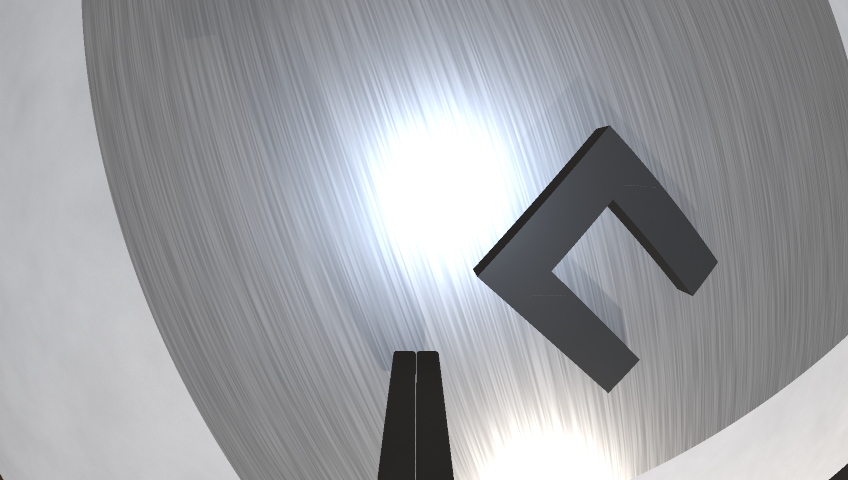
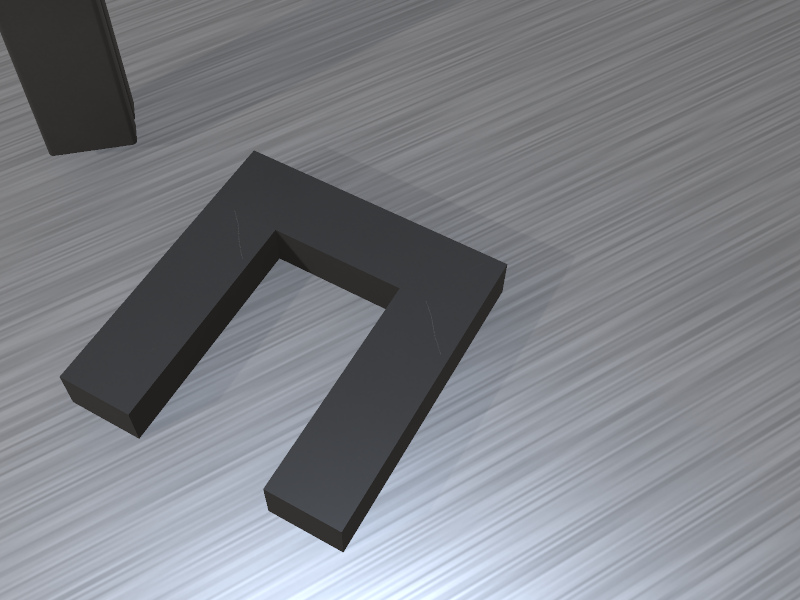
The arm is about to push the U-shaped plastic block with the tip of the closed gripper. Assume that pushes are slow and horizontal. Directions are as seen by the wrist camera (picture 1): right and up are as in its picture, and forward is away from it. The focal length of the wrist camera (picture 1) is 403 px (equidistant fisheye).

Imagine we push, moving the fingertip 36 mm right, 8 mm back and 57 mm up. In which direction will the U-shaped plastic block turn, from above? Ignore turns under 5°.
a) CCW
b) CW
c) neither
b
